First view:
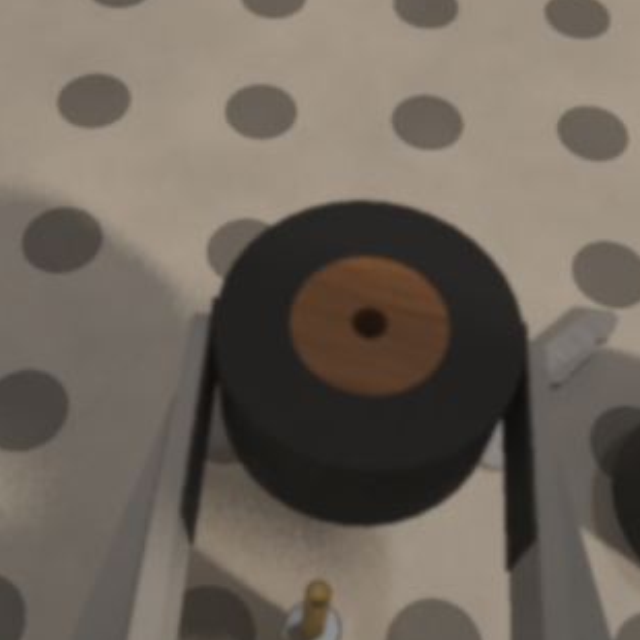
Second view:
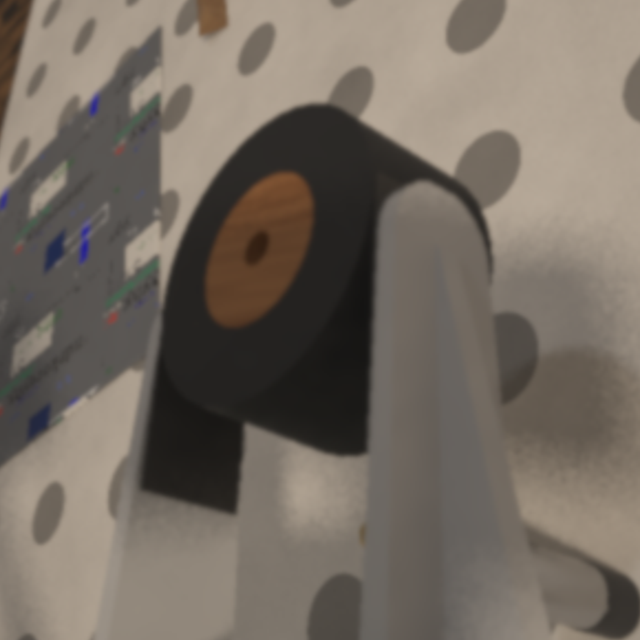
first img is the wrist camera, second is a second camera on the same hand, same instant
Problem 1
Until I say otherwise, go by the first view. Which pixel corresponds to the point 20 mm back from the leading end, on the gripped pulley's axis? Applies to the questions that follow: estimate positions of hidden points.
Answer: (368, 328)

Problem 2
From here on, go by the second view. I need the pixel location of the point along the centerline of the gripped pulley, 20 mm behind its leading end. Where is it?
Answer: (265, 252)

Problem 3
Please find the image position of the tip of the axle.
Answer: (364, 532)

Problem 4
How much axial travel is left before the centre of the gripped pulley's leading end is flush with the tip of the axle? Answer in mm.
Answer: 1.9 mm

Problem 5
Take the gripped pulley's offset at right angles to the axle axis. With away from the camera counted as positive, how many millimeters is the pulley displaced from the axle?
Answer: 9.3 mm

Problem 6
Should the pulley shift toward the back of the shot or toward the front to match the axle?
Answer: Toward the front

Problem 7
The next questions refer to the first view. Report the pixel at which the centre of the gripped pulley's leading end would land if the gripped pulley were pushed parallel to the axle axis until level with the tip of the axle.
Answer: (356, 400)

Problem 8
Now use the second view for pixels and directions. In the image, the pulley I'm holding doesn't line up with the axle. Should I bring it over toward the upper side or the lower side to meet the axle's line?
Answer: lower

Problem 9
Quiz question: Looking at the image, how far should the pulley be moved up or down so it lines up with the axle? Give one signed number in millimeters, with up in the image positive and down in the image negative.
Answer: -27.3 mm

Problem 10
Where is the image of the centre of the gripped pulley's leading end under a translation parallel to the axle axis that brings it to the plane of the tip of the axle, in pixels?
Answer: (388, 313)

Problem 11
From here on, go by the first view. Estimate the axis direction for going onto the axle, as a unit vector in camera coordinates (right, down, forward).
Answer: [-0.05, 0.53, 0.85]

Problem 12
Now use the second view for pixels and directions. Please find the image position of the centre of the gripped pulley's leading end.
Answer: (378, 308)

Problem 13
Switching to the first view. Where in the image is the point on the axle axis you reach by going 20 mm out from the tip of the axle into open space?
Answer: (325, 551)

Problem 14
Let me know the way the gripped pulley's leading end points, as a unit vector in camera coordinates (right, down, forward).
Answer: [-0.05, 0.56, 0.83]

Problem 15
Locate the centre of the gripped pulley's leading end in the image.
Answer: (357, 395)

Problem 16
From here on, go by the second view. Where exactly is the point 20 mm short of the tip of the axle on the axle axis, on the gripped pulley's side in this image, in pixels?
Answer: (239, 495)

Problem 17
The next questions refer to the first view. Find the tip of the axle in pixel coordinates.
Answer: (318, 591)

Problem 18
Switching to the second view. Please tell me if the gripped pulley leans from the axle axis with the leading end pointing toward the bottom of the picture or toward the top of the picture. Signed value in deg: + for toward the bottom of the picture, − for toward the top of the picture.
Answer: 2

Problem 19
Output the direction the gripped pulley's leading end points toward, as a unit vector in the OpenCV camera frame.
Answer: [0.76, 0.42, 0.49]
